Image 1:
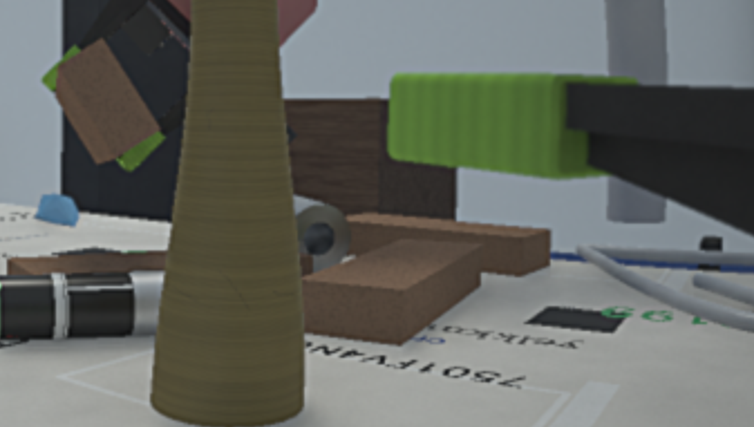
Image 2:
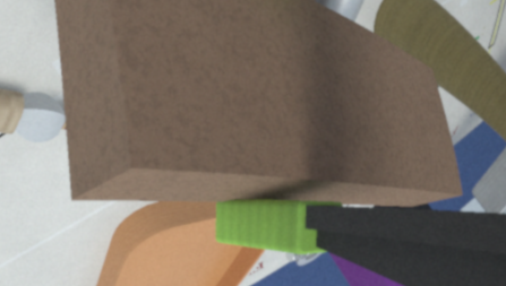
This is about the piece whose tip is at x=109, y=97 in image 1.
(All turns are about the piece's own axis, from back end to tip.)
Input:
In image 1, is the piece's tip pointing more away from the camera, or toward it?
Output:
Toward
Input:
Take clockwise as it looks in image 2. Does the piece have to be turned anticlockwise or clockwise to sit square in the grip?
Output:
Clockwise
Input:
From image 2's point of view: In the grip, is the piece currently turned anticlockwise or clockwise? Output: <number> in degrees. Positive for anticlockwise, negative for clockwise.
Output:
12
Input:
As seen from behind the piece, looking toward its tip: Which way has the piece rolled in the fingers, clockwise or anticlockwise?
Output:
Anticlockwise
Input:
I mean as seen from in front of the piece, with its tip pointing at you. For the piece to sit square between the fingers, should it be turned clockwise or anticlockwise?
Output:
Anticlockwise
